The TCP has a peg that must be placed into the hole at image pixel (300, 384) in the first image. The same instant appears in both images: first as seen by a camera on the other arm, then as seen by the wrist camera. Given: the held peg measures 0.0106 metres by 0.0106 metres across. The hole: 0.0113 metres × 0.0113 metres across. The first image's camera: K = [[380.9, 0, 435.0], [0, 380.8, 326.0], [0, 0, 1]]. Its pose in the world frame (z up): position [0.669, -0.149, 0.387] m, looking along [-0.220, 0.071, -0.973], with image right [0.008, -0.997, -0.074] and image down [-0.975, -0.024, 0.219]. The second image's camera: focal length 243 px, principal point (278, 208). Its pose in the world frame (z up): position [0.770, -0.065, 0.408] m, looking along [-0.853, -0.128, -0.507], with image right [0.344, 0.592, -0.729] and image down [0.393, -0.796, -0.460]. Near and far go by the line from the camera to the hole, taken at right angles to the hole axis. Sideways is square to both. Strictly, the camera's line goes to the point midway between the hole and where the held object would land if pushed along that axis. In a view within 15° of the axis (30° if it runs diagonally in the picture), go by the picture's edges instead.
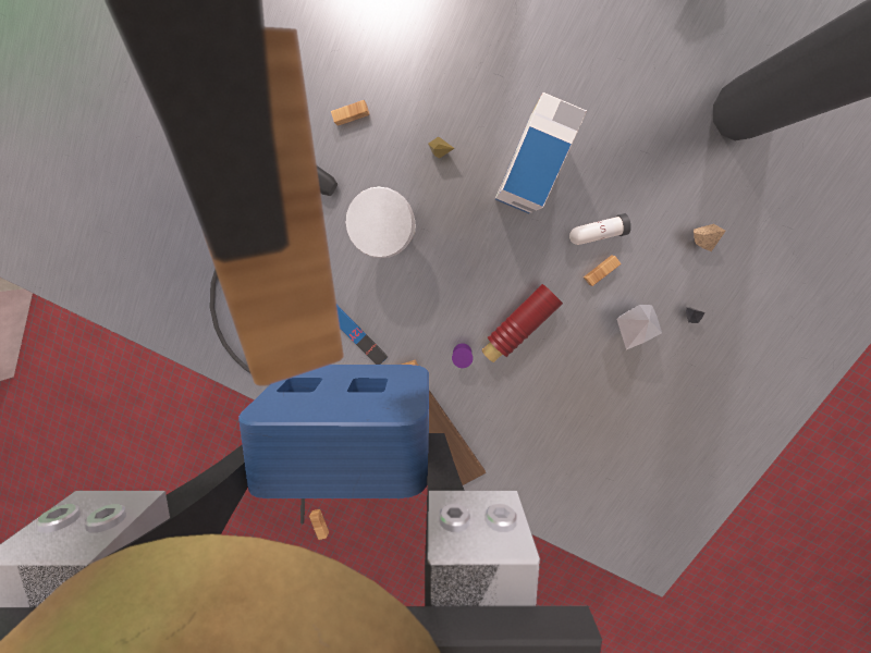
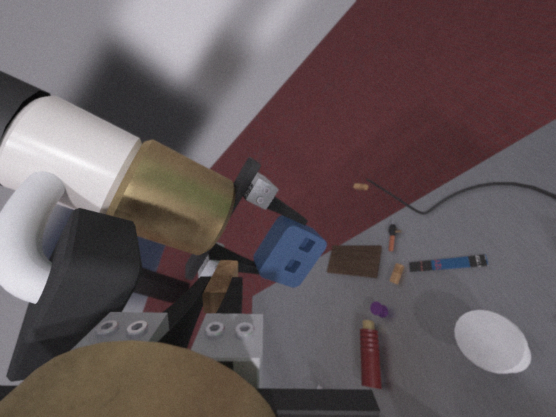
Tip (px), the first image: (292, 348)
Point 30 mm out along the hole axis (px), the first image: (291, 288)
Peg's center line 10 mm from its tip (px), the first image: (275, 279)
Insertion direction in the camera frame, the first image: [-0.01, 0.97, 0.25]
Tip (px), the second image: (228, 268)
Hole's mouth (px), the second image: (307, 245)
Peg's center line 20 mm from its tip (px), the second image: (221, 287)
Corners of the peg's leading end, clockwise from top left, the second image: (219, 260), (237, 260), (238, 277), (219, 277)
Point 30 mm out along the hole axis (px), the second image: (325, 267)
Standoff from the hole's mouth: 32.1 mm
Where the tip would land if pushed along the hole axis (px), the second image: (222, 241)
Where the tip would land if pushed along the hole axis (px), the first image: (311, 553)
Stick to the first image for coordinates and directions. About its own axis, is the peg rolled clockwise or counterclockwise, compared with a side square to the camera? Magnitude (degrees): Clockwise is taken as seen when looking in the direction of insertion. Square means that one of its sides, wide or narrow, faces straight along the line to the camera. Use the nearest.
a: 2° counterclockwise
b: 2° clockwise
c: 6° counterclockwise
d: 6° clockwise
c
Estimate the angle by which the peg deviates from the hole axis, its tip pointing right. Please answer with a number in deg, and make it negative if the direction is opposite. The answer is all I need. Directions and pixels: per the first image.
6
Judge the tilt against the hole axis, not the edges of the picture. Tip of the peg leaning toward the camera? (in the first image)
No
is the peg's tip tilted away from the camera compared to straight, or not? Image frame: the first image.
yes
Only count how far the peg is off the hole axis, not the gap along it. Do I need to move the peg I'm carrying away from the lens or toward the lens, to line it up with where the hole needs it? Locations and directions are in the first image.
I need to move it away from the lens.
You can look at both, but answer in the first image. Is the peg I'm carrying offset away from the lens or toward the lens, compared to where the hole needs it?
It's offset toward the lens.
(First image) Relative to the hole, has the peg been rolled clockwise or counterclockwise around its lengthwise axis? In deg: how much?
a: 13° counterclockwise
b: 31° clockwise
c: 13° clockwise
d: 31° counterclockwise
d
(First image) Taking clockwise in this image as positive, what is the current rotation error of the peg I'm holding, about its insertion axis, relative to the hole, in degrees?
-31°
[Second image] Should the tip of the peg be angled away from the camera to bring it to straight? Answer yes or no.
no
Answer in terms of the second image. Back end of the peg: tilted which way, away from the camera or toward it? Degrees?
Toward the camera, 17°
